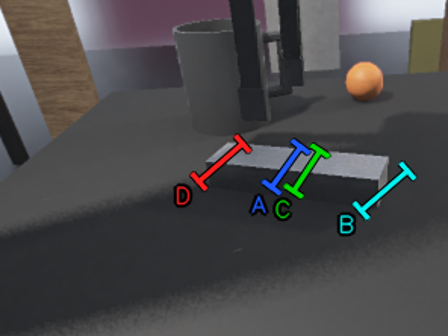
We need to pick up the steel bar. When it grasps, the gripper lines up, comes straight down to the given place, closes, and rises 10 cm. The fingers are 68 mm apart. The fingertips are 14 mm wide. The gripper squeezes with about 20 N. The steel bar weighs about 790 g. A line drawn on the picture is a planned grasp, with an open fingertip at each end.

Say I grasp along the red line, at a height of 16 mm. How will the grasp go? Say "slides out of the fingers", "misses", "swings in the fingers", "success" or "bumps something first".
swings in the fingers
